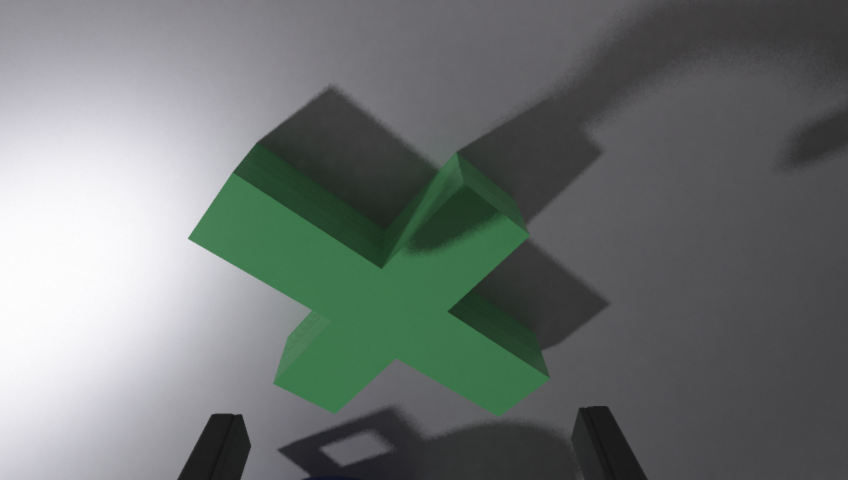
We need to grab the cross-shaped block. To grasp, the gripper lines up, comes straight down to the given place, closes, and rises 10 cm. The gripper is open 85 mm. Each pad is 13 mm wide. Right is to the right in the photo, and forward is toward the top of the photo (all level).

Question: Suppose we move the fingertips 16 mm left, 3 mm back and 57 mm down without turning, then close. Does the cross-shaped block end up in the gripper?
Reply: Yes.

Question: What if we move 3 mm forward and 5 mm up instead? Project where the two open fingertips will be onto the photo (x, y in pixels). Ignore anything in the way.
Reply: [238, 438] and [582, 431]

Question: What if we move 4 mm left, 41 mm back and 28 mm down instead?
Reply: [281, 436] and [519, 431]
